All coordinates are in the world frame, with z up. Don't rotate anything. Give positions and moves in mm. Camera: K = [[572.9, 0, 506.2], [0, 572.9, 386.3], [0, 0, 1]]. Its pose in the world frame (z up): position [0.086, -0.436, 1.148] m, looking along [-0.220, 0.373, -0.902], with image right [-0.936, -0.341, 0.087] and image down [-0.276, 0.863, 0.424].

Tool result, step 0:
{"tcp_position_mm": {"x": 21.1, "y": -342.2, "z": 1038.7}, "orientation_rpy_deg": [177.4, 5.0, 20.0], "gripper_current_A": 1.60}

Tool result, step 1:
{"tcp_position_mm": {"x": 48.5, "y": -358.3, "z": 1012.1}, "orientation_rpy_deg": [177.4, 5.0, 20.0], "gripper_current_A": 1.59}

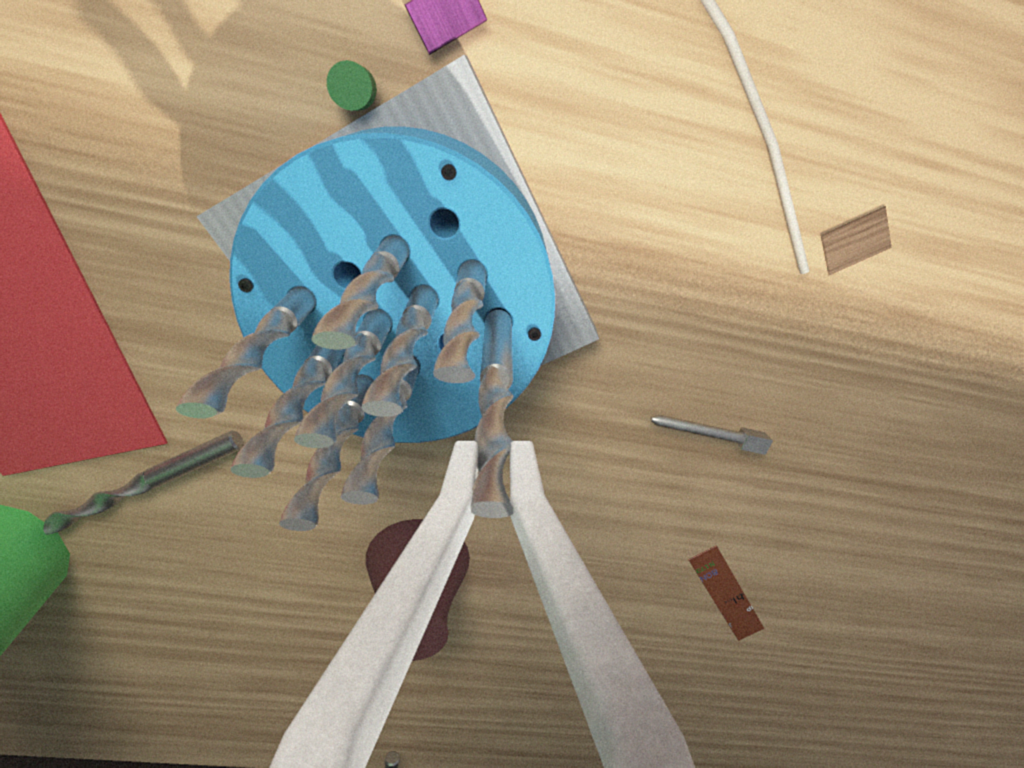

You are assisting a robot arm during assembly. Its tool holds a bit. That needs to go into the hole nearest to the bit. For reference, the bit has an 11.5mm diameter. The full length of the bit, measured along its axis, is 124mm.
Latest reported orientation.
[177.4, 5.0, 20.0]

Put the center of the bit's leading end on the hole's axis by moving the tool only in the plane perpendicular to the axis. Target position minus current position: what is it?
{"x": 0.0, "y": 0.0, "z": 0.0}

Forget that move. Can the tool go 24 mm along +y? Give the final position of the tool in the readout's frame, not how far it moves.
{"x": 48.5, "y": -334.3, "z": 1012.1}

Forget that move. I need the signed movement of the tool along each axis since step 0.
{"x": 27.4, "y": -16.1, "z": -26.6}
